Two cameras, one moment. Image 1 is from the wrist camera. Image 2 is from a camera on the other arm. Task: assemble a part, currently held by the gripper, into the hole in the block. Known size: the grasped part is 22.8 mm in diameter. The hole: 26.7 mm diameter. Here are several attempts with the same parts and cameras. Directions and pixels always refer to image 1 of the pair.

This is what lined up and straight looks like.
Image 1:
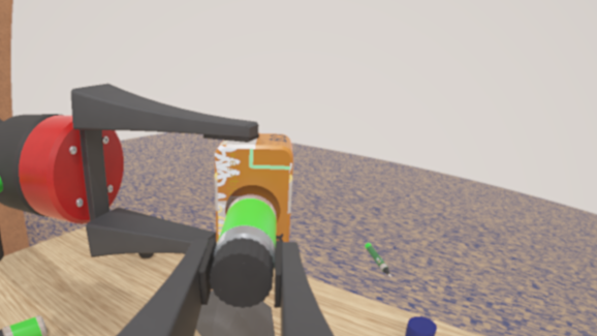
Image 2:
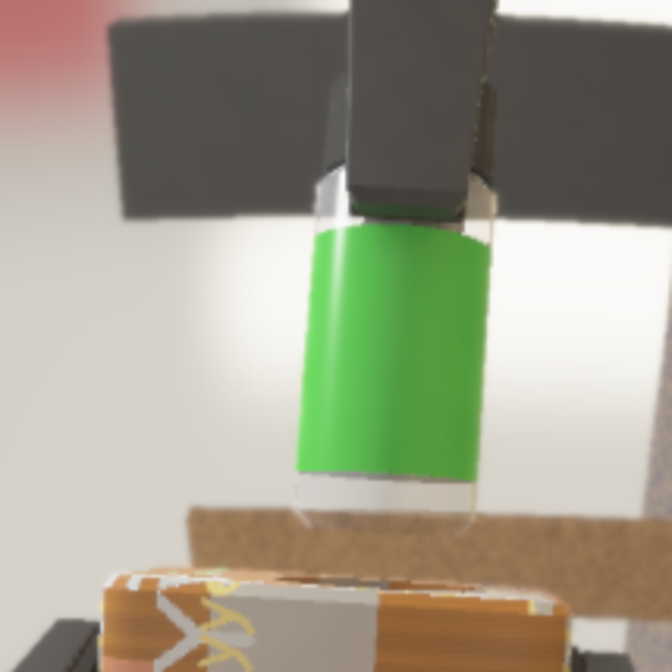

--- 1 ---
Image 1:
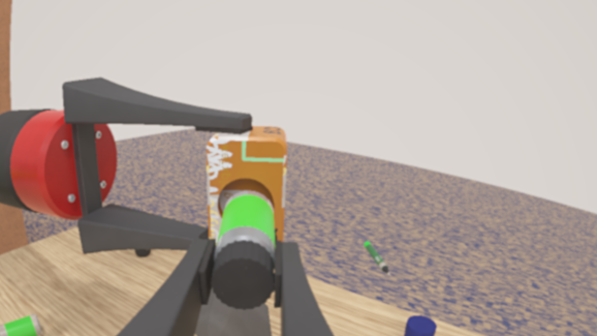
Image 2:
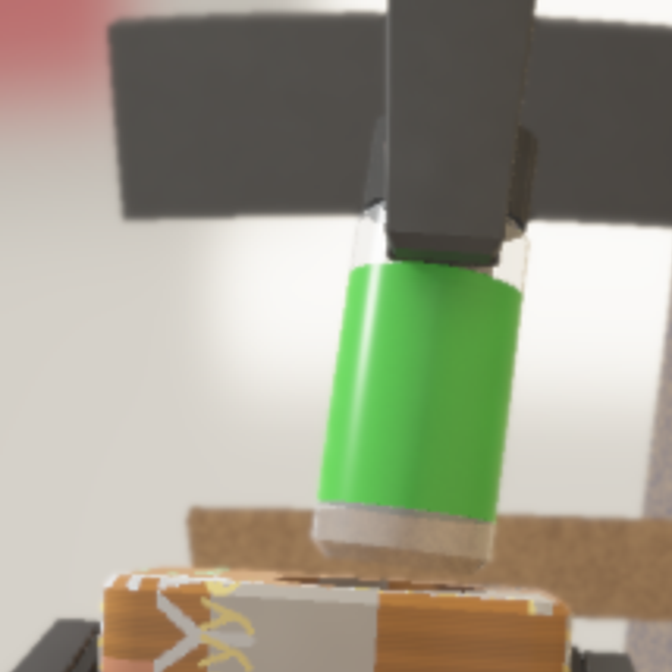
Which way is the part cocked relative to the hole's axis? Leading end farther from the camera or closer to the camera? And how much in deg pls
3.2 deg closer
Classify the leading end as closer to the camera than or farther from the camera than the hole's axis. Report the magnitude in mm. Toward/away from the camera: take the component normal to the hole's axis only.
1.8 mm farther
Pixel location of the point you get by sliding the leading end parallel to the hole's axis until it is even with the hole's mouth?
(249,210)
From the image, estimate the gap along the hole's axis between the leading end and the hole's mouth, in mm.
2.4

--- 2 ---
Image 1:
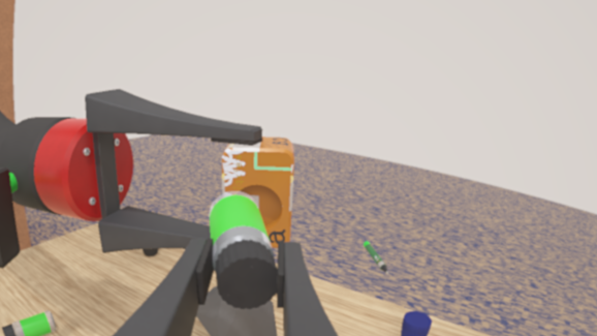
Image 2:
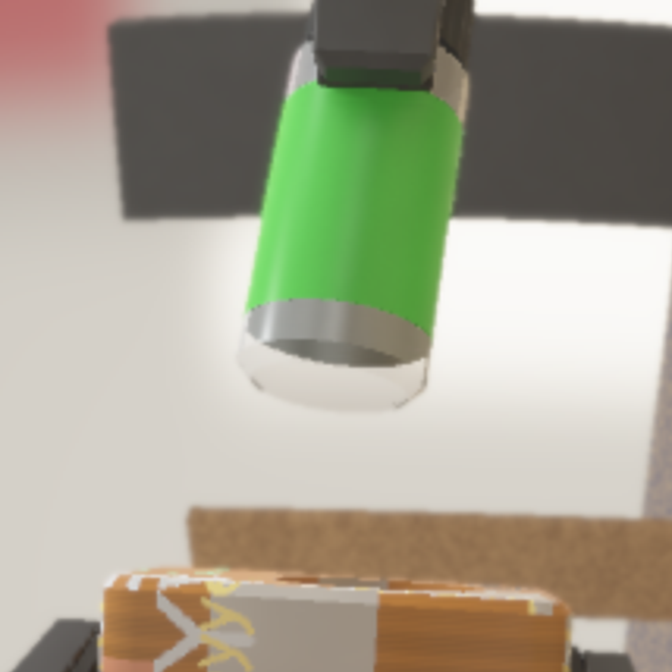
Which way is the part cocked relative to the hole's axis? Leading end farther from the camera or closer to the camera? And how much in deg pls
1.3 deg closer
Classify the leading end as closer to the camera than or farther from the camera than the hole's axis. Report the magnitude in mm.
5.1 mm closer
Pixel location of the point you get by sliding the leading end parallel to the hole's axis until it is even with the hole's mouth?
(238,195)
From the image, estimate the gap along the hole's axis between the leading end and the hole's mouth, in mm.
23.0

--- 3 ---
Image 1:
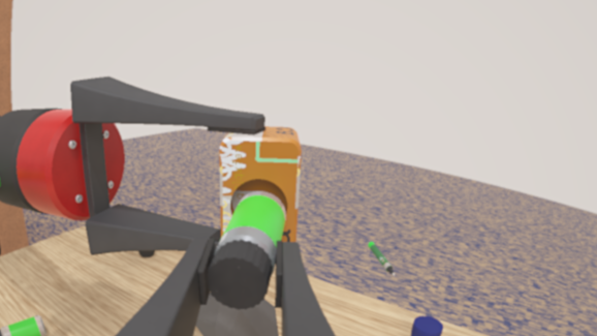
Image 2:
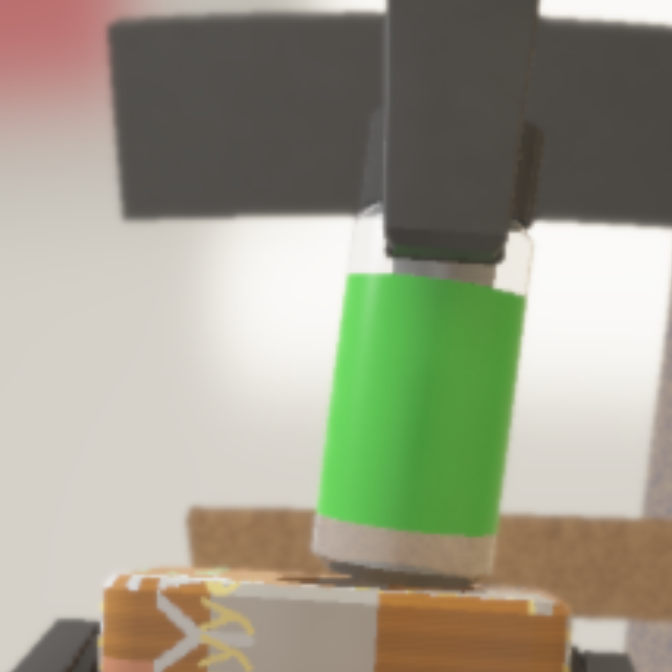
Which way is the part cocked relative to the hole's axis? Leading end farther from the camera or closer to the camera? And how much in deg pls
4.2 deg closer
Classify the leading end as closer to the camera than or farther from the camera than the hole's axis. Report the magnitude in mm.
2.3 mm farther
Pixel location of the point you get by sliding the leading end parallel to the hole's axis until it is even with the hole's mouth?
(261,211)
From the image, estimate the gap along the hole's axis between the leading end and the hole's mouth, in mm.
1.3

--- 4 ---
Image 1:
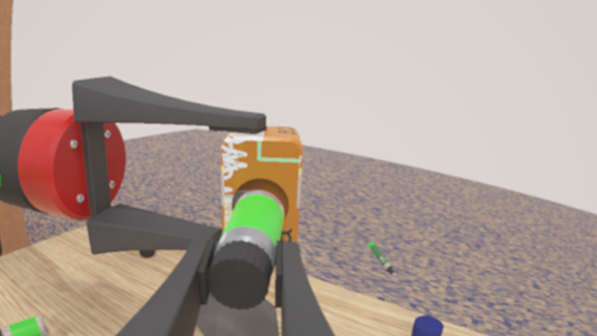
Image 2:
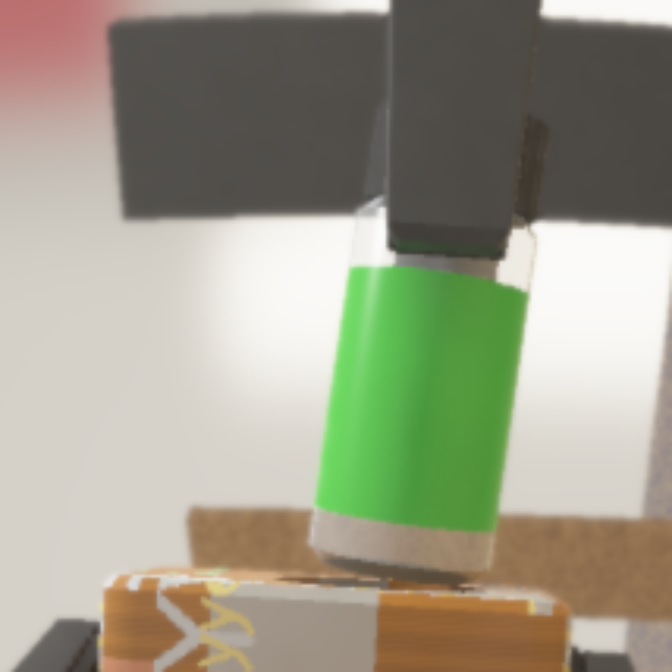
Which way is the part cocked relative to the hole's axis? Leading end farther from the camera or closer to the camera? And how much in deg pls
5.0 deg closer
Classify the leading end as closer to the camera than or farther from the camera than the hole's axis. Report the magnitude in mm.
2.1 mm farther
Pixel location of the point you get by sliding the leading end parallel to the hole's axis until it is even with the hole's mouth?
(260,210)
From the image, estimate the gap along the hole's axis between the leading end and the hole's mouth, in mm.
1.8
